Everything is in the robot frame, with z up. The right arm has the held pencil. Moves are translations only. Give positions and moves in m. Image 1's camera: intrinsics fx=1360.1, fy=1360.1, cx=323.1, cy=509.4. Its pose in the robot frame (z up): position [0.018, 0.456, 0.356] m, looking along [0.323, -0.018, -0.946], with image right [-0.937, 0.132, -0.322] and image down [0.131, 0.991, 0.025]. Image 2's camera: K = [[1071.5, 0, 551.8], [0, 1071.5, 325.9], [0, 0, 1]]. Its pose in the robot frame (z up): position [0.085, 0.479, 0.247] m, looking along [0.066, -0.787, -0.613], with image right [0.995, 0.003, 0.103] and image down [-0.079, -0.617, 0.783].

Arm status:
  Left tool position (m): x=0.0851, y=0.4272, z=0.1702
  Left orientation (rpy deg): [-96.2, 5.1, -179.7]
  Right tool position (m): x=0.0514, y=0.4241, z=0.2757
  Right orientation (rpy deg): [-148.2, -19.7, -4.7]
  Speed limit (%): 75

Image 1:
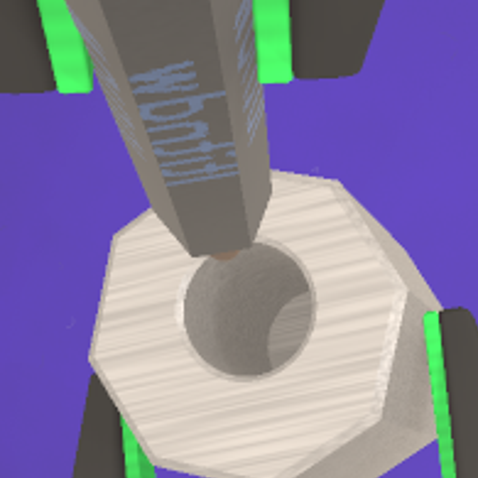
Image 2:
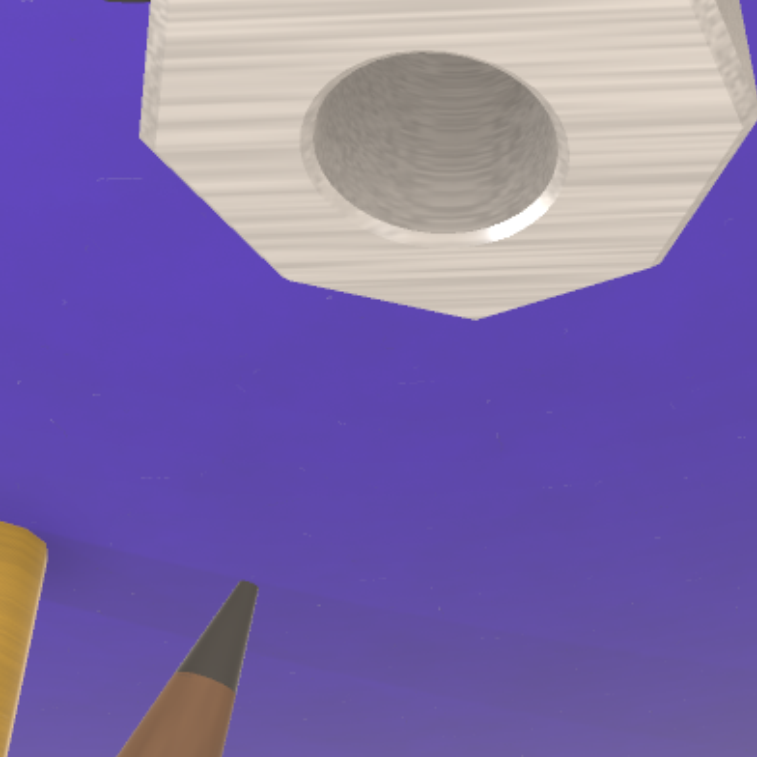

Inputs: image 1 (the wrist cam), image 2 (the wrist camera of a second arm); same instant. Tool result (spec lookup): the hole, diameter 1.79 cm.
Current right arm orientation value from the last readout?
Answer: [-148.2, -19.7, -4.7]
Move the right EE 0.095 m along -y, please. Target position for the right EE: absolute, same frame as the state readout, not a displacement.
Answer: x=0.0514, y=0.3291, z=0.2757
